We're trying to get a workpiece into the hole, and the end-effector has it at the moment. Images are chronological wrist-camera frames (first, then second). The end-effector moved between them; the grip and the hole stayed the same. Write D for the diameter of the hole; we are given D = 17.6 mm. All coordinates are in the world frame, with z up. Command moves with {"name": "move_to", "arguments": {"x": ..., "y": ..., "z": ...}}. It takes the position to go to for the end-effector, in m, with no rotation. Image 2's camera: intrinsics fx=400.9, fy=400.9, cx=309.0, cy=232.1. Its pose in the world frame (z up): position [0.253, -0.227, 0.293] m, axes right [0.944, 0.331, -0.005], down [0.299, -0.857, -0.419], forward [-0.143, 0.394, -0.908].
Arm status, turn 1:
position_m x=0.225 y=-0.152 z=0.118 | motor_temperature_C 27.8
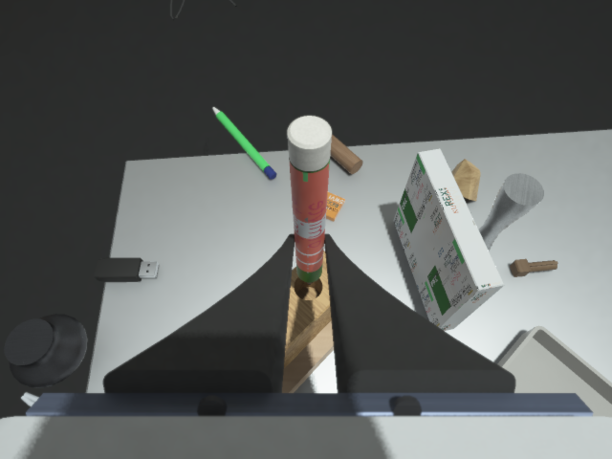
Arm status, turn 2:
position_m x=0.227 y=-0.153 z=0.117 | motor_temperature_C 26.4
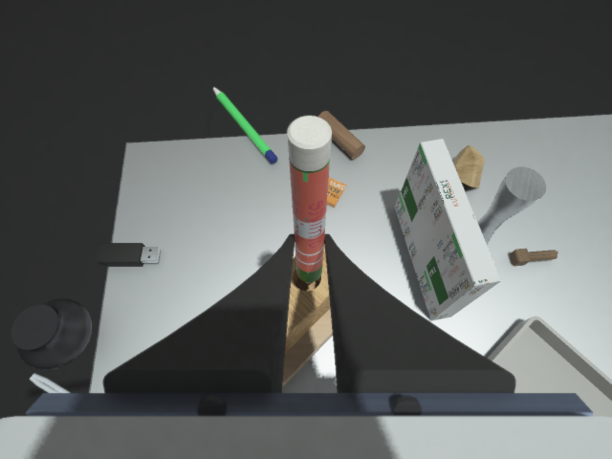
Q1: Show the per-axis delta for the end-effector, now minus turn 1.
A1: x=0.002 y=-0.001 z=-0.001
